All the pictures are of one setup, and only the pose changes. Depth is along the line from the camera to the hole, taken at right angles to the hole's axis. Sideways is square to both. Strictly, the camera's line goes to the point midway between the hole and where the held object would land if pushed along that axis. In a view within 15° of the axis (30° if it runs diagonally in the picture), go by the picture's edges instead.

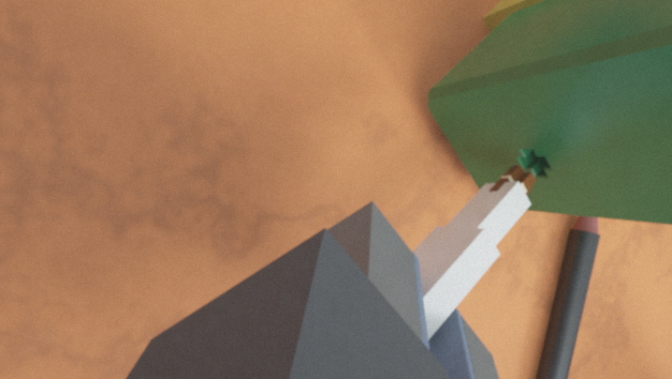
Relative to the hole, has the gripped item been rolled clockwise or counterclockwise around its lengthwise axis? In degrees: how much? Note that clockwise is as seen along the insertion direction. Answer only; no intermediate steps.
Counterclockwise, 1°

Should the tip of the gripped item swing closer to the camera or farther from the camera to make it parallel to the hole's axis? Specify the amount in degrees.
Closer, 6°

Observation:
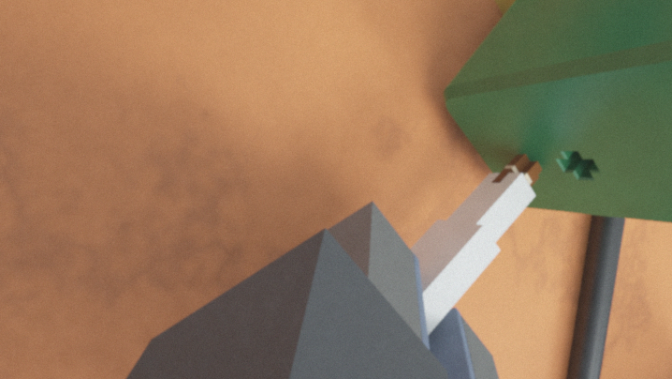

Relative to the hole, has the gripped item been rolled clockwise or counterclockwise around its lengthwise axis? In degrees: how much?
Counterclockwise, 4°

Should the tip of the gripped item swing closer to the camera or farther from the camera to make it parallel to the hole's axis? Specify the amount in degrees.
Closer, 3°

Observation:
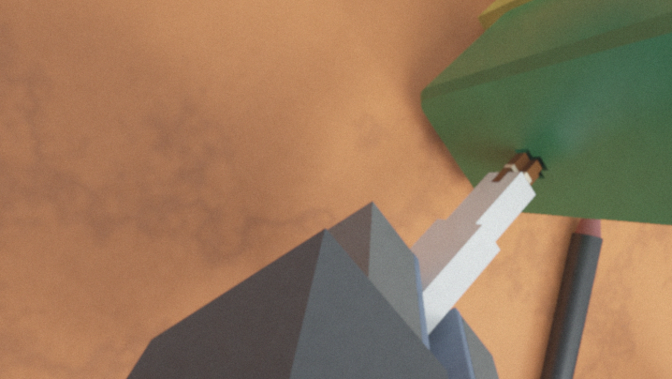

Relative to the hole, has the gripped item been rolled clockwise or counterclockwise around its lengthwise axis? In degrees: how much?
0°

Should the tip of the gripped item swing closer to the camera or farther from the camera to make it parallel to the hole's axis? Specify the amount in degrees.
0°

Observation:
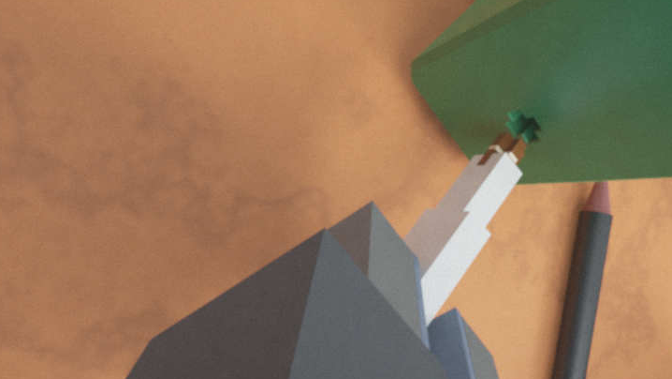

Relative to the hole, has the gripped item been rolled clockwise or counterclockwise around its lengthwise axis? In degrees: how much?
Clockwise, 2°

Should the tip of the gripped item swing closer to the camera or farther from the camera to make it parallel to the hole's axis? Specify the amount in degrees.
Farther, 2°

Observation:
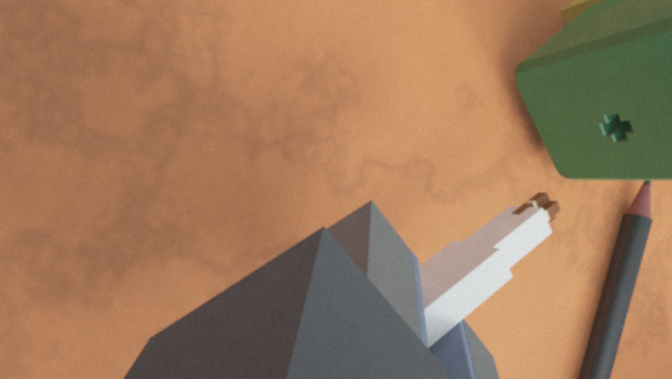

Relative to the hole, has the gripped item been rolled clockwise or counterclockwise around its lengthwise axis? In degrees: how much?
0°

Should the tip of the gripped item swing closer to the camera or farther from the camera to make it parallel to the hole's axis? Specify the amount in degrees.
Closer, 4°

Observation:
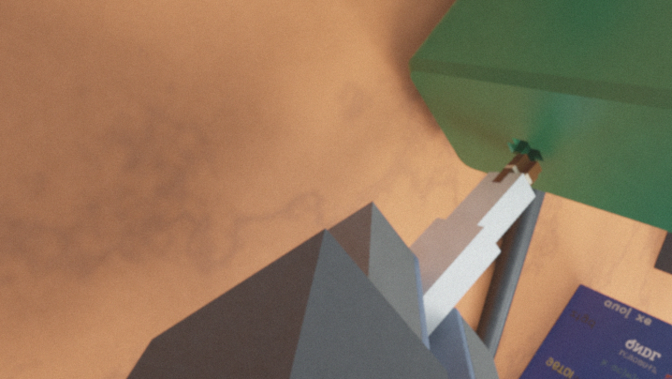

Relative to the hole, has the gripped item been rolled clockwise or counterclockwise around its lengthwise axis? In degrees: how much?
Counterclockwise, 17°

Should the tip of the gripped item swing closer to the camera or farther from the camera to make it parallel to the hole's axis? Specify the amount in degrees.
Closer, 9°

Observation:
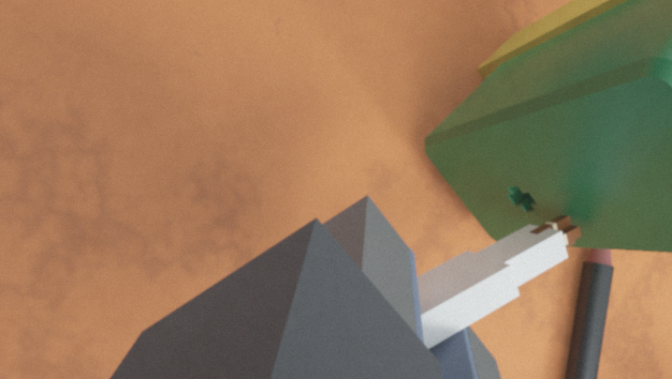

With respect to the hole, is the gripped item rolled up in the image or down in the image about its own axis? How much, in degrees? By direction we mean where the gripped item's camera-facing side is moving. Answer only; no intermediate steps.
Down, 7°

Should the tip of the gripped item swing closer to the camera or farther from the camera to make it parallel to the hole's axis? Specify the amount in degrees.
Closer, 7°

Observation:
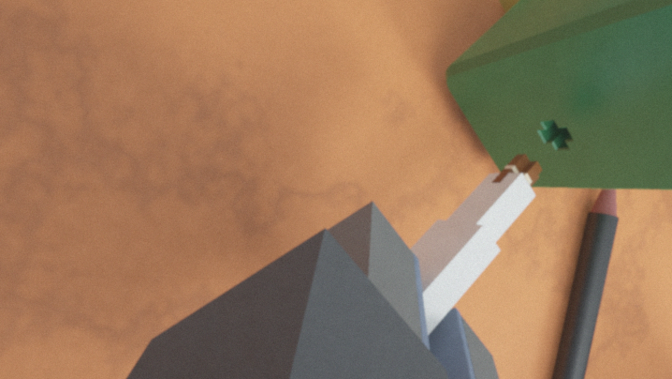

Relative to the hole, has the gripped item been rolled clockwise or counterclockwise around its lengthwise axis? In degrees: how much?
0°

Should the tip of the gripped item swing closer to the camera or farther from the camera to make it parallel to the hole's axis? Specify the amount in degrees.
0°
